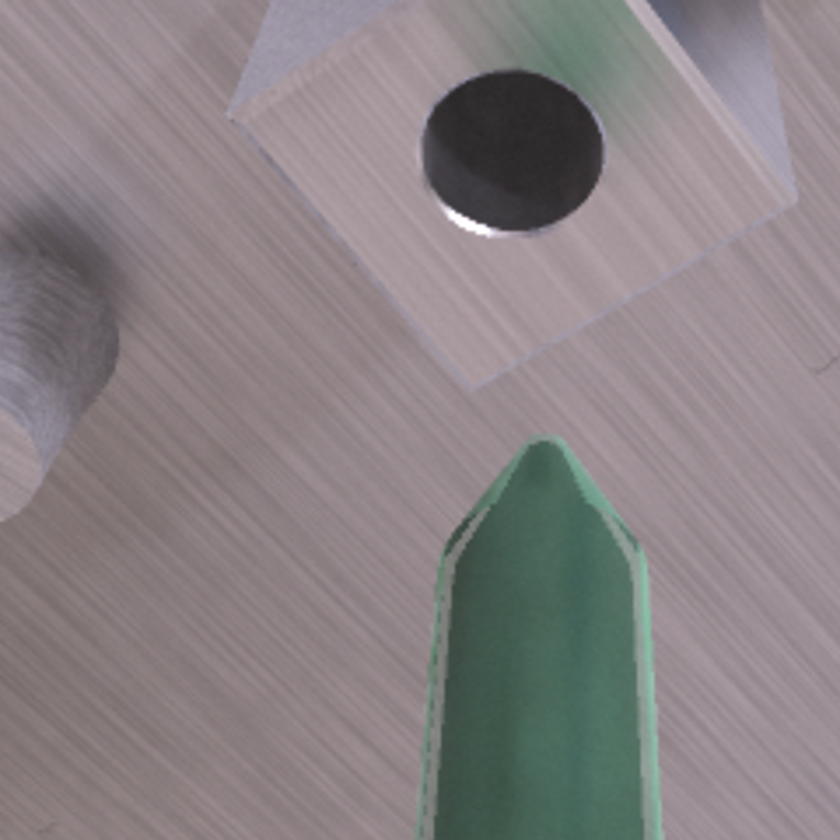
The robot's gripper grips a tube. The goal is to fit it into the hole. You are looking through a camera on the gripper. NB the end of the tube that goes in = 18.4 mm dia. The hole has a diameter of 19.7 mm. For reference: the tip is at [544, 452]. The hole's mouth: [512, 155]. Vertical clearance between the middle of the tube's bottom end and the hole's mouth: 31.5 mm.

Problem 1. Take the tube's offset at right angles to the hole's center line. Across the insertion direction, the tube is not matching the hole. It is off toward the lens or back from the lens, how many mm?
Back from the lens, 14.4 mm.
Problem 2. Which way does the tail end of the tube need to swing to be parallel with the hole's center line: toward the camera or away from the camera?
toward
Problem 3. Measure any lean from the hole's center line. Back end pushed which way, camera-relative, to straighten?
Toward the camera.
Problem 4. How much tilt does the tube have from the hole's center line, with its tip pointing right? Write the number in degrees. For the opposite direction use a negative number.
-1
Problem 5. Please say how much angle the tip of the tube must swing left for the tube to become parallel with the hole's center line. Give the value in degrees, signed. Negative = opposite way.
-1
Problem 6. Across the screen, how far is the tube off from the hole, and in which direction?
5.2 mm to the right
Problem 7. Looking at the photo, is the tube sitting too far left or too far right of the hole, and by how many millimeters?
Too far right, 5.2 mm
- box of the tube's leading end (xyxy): [520, 433, 568, 470]
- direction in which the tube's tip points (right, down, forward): [0.01, -0.45, 0.89]
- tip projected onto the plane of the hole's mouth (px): [552, 272]
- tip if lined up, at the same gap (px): [497, 322]
